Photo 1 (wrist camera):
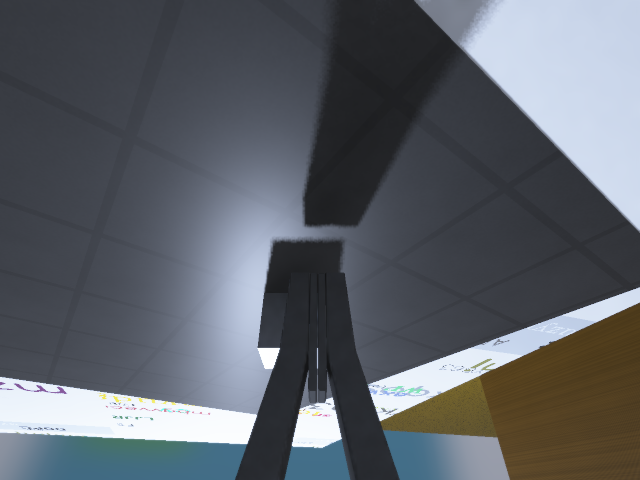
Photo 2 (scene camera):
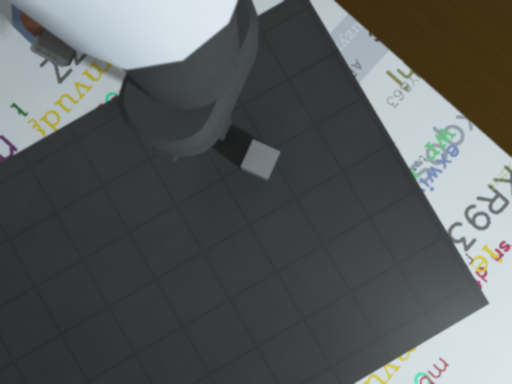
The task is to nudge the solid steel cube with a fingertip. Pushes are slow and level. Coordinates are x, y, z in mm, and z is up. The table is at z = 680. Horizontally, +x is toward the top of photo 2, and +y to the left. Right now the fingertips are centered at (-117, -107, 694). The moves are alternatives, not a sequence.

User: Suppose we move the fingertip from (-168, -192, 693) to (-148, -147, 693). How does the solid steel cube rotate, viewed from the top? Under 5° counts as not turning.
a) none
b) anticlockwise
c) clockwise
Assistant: a

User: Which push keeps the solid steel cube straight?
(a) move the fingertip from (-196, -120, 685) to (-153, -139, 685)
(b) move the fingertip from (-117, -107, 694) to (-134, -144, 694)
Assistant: (a)

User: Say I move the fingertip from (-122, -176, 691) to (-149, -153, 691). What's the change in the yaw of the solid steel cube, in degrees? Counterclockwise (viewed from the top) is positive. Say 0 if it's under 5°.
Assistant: -48
